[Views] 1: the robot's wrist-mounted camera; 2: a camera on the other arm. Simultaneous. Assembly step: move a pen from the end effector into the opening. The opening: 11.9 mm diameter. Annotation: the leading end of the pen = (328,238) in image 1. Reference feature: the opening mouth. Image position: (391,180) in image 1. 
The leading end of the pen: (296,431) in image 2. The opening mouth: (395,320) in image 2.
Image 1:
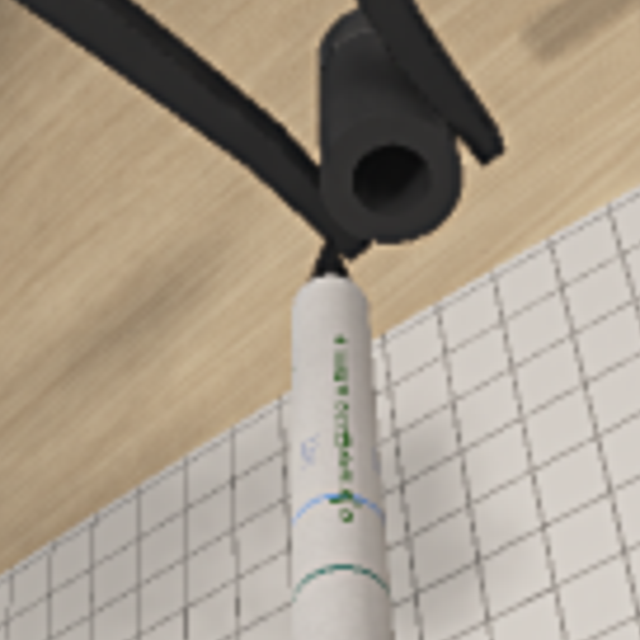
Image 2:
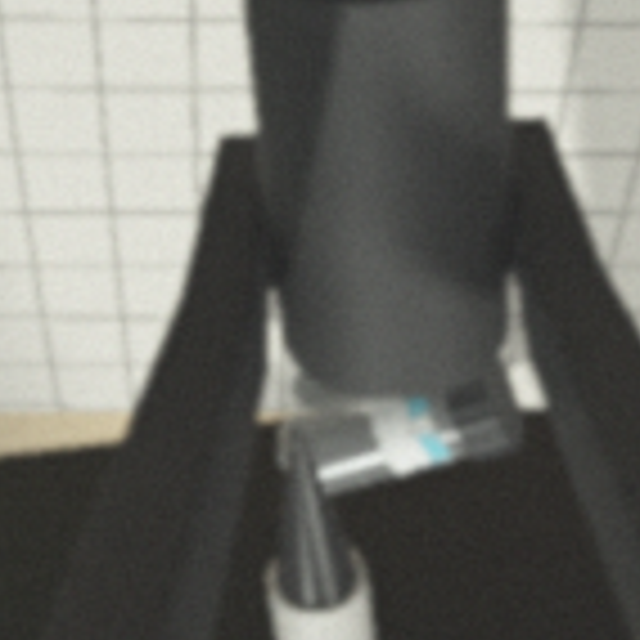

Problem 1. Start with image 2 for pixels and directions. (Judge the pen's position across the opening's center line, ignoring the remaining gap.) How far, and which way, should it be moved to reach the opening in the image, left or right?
10 mm right
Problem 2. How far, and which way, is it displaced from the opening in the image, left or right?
10 mm left
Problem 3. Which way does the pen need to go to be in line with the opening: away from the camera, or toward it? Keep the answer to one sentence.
It needs to go away from the camera.
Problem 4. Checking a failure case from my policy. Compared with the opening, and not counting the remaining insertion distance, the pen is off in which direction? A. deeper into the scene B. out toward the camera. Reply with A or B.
B
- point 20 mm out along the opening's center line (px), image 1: (398,236)
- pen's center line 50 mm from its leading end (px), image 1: (334,417)
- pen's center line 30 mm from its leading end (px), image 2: (322,620)
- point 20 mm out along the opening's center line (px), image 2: (404,466)
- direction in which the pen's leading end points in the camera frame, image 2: [0.01, -0.82, -0.57]
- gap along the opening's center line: 11 mm
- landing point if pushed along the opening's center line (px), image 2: (285,345)
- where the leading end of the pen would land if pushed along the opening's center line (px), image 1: (327,206)
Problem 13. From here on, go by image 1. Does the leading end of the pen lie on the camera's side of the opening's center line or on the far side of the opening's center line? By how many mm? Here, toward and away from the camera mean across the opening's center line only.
far side, 4 mm
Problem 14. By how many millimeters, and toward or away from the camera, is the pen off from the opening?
4 mm away from the camera.
